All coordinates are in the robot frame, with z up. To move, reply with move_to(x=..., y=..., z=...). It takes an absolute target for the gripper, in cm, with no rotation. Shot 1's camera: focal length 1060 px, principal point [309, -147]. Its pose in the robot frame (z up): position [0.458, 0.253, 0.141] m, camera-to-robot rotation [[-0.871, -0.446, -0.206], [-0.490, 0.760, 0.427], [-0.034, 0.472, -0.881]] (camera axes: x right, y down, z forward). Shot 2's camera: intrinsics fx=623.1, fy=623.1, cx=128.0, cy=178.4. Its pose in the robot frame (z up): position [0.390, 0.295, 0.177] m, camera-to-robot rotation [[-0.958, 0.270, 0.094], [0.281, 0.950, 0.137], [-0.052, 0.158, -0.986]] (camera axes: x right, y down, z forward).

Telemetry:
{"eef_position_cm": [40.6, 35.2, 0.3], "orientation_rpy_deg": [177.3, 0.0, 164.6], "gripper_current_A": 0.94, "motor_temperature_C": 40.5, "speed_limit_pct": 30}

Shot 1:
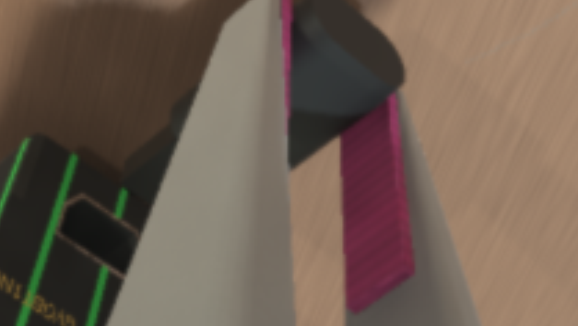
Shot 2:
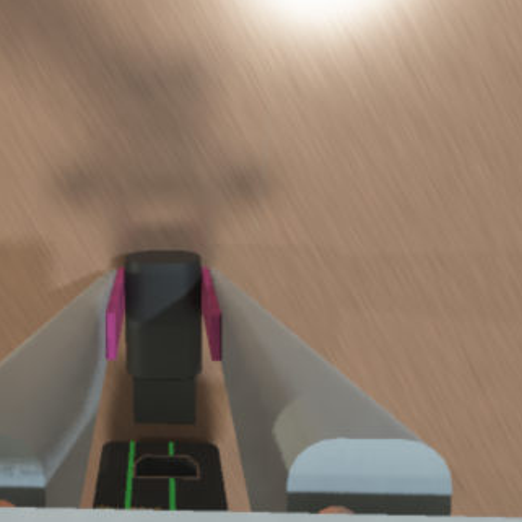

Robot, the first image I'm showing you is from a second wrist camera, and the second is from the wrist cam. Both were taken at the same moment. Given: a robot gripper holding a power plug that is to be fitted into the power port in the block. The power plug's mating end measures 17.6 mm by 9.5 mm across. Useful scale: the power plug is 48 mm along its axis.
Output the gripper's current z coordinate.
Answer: 0.3 cm
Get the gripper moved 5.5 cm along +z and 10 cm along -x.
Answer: move_to(x=30.6, y=35.2, z=5.8)
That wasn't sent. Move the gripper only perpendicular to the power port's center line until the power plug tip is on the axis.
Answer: move_to(x=40.6, y=35.2, z=0.3)
